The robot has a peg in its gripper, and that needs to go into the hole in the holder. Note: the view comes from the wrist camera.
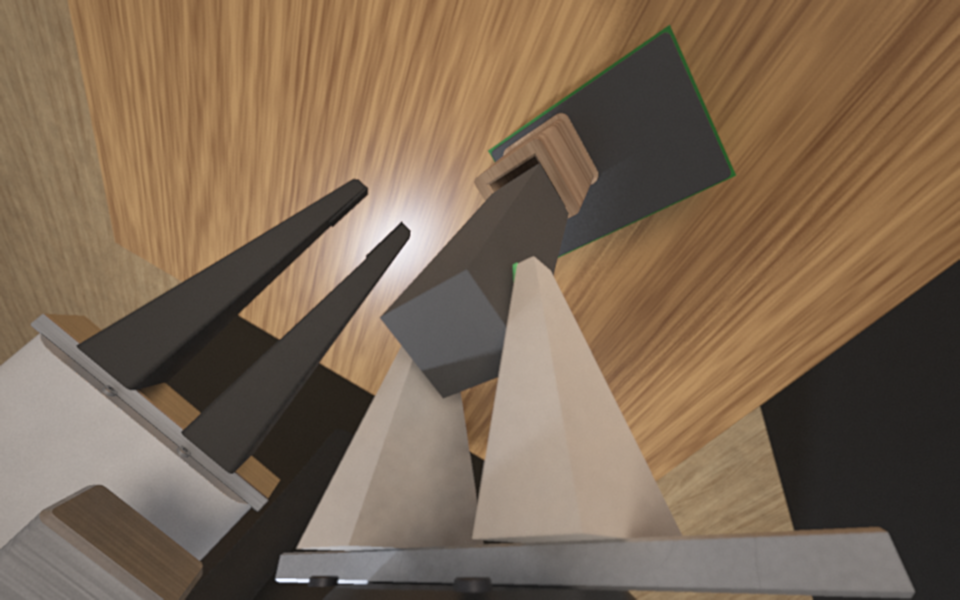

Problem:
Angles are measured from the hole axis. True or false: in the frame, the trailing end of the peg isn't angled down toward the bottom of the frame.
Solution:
True

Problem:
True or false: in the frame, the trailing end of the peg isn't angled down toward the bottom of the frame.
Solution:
True

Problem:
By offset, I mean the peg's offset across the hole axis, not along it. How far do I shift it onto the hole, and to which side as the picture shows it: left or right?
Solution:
3.6 mm to the left

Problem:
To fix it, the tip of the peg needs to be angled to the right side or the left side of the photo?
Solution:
It needs to be angled to the right side.

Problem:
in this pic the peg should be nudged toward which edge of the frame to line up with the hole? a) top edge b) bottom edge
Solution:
a

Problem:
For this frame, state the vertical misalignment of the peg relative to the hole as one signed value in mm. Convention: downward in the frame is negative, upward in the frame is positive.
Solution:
-1.6 mm
